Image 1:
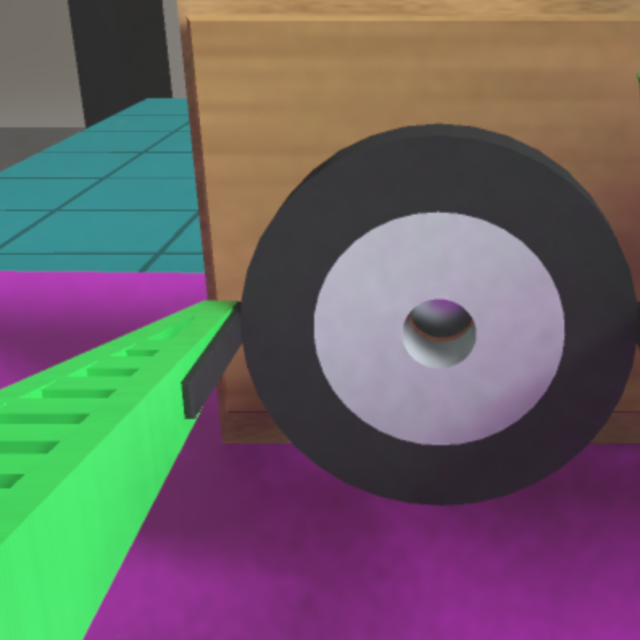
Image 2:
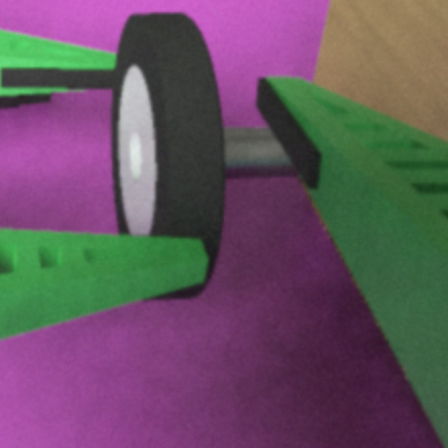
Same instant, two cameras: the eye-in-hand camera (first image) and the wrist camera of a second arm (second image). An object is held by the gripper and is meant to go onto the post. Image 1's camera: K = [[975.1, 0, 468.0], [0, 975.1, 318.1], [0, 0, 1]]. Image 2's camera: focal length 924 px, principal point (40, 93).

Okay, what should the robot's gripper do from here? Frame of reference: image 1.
It's lined up and straight, so guide it straight on.
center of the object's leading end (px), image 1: (441, 309)
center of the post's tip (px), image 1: (441, 306)
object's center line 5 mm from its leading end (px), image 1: (440, 322)
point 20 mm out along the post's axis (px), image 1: (437, 363)
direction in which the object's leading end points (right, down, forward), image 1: [0.00, -0.36, 0.93]
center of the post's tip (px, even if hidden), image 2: (192, 154)
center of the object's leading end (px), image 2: (185, 154)
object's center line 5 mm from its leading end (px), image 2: (158, 154)
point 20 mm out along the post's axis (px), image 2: (85, 157)
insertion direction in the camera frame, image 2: [1.00, -0.02, 0.10]
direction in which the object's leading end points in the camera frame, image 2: [1.00, -0.02, 0.10]
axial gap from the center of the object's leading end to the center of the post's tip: 1 mm
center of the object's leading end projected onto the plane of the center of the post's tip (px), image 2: (192, 153)
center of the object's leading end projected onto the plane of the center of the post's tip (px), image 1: (441, 306)
